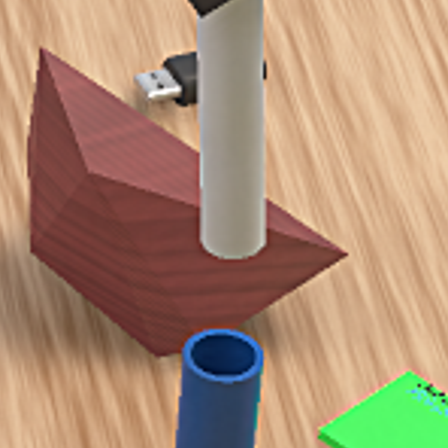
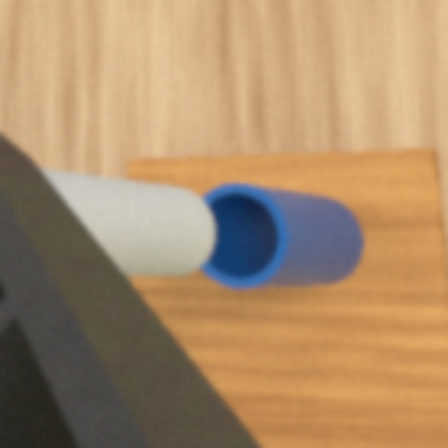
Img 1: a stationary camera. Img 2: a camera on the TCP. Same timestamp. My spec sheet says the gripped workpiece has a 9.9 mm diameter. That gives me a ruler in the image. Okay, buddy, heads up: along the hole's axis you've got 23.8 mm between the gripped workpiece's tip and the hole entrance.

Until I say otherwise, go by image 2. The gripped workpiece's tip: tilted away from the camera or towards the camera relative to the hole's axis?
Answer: Towards

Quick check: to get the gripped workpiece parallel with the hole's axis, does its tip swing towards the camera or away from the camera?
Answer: Away
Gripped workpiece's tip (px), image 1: (233,239)
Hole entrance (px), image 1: (223,355)
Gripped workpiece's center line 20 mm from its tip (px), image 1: (231,136)
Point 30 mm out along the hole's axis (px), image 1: (237,207)
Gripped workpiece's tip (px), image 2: (174,231)
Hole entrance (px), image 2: (237,235)
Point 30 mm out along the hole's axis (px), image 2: (157,230)
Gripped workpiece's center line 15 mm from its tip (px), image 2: (116,226)
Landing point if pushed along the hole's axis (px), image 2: (236,234)
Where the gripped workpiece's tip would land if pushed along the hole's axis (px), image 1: (222,355)
